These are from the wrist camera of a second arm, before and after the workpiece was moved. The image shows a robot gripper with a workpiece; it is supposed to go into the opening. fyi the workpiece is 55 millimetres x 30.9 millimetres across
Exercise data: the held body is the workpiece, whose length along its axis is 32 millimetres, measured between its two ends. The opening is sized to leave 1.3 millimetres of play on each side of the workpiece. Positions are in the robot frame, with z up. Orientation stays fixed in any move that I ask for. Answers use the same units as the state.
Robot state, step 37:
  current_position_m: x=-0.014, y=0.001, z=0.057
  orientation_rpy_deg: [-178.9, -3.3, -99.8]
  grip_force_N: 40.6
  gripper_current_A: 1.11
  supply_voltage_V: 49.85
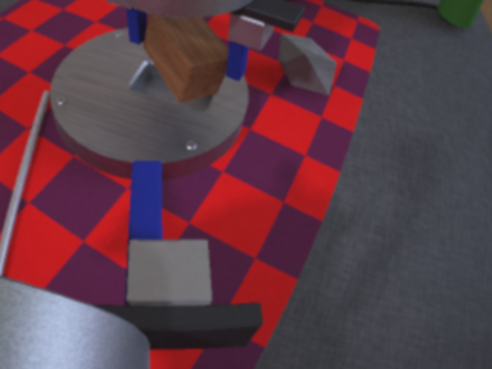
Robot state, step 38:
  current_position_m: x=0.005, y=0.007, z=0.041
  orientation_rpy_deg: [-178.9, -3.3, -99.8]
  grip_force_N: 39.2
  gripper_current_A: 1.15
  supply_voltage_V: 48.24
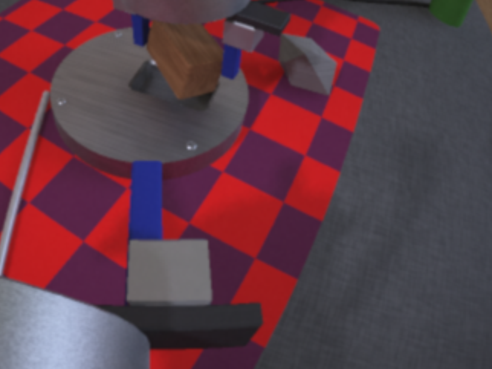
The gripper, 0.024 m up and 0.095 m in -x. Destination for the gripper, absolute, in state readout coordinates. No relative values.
x=-0.090, y=0.007, z=0.065
